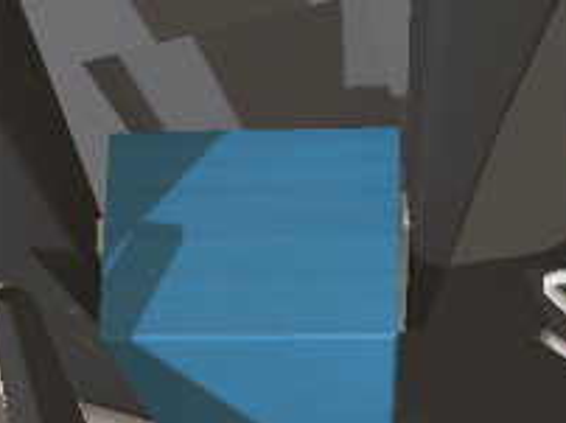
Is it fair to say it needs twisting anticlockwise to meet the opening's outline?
Yes
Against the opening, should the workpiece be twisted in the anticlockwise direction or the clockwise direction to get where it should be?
anticlockwise
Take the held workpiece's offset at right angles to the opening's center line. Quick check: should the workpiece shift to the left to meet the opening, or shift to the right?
It should shift to the left.
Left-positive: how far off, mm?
-2.4 mm
